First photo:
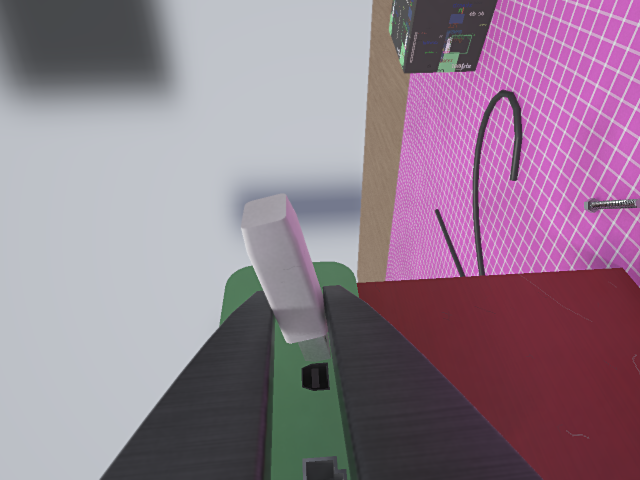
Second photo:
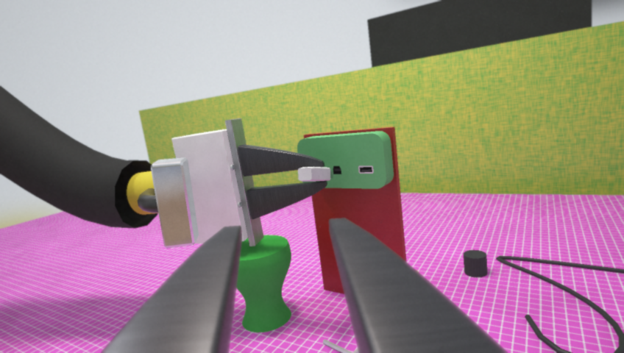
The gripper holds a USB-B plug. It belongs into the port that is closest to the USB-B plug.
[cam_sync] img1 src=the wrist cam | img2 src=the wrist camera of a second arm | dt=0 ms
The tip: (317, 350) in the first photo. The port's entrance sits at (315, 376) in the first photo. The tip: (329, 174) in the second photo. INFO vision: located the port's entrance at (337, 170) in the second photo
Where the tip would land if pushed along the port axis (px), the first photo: (318, 376)
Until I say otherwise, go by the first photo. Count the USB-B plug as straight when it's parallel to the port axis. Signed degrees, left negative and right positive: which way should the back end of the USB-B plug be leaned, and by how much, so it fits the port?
+13°
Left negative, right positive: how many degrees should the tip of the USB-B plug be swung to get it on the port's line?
-13°
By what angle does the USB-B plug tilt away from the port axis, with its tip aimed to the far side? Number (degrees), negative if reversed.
-9
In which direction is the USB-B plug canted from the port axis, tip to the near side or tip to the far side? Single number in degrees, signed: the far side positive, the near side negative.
-9
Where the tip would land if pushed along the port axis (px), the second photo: (337, 171)
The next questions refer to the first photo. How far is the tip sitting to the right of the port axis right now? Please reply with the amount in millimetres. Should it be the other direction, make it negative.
1.0
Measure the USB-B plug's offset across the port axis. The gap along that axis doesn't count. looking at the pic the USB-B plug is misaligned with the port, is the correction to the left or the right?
to the left
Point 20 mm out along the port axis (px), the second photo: (325, 174)
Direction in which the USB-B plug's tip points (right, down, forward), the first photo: [0.23, 0.80, 0.55]
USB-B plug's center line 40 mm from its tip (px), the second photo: (309, 174)
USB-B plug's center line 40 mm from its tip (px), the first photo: (274, 238)
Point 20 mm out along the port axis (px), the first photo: (313, 340)
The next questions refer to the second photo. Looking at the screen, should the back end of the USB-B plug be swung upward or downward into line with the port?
downward
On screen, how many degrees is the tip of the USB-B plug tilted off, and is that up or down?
9°, down
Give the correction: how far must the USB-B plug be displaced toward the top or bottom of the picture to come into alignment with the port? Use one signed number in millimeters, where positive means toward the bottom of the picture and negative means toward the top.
-0.9 mm
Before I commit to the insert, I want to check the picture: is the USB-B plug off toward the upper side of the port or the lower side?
It's off toward the lower side in the picture.
